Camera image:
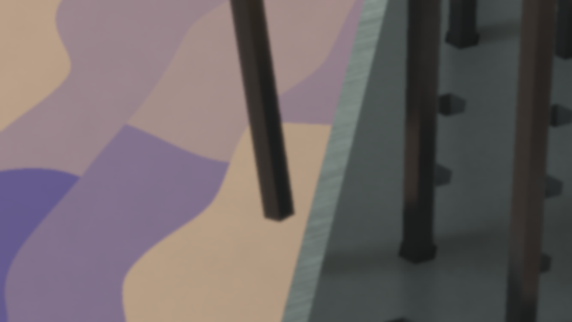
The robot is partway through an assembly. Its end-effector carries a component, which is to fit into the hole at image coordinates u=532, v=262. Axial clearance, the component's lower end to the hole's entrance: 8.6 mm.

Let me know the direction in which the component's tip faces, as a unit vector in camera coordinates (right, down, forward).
[0.02, 0.73, 0.68]
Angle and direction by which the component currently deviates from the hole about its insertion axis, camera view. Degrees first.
14° counterclockwise
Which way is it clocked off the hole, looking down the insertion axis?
Counterclockwise
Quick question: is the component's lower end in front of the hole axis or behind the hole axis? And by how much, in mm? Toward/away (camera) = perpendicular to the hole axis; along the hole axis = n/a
2.6 mm in front
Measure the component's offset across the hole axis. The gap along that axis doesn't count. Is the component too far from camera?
No
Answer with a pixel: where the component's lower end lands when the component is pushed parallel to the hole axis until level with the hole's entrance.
x=279, y=272
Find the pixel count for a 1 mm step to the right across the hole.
9.1
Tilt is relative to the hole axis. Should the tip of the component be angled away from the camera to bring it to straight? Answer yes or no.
no
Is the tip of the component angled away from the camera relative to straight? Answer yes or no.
yes
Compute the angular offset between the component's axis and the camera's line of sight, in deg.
47
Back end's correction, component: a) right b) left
a
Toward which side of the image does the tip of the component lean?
Right
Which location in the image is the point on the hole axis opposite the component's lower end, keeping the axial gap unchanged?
x=536, y=202
